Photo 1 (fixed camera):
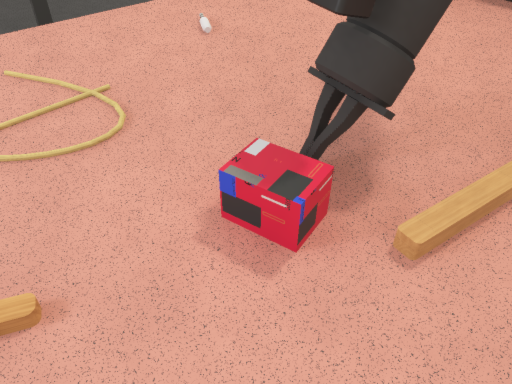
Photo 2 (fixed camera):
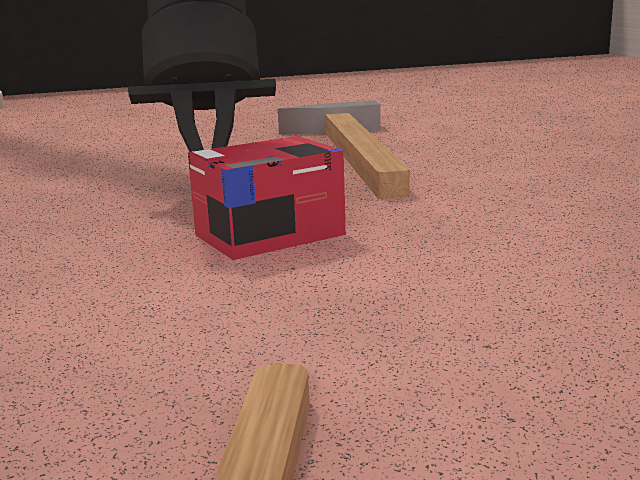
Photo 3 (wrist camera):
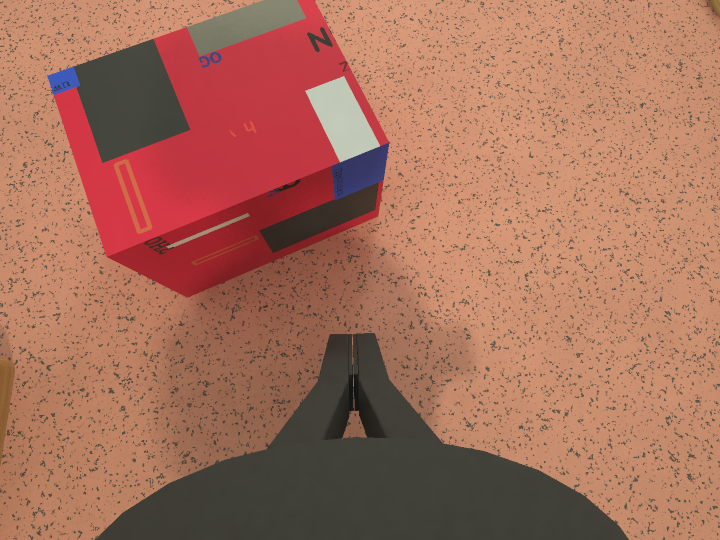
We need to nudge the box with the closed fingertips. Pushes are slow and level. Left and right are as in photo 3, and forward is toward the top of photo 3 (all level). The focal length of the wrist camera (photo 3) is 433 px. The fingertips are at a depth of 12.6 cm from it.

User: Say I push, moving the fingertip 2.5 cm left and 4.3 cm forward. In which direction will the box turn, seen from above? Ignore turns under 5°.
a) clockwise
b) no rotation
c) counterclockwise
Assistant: b

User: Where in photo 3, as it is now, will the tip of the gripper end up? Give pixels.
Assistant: (273, 213)

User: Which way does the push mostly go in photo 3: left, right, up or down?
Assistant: up

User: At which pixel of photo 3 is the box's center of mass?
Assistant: (240, 158)

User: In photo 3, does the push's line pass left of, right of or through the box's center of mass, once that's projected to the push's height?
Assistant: Through it

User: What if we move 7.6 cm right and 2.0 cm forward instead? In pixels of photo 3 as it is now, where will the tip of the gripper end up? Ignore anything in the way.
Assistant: (601, 283)

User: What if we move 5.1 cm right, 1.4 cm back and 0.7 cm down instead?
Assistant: (522, 401)
